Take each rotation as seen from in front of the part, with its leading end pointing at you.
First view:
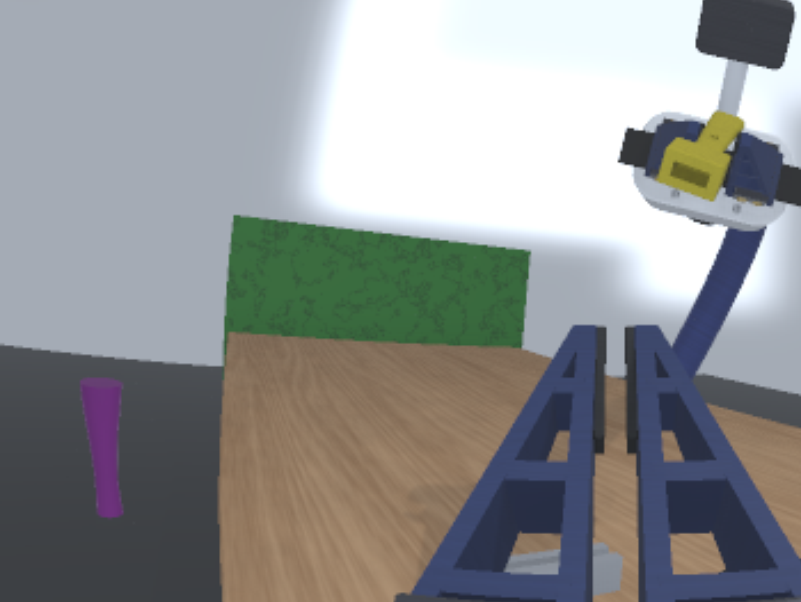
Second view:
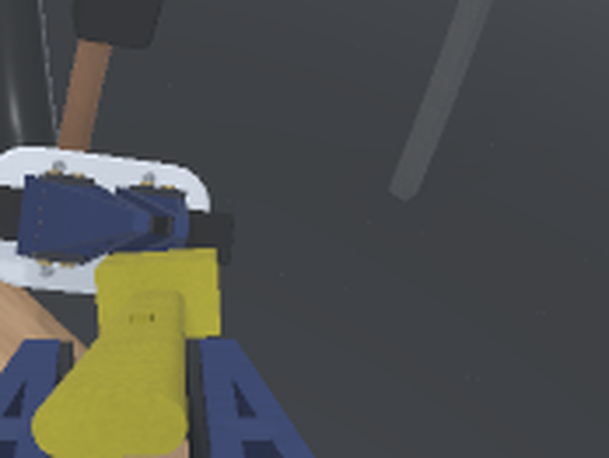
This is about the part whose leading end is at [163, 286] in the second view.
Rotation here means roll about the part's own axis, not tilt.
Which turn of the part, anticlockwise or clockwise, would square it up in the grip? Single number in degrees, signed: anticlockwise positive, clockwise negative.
+5

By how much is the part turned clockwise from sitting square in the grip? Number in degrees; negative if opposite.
+5

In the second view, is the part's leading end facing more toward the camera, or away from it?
Away
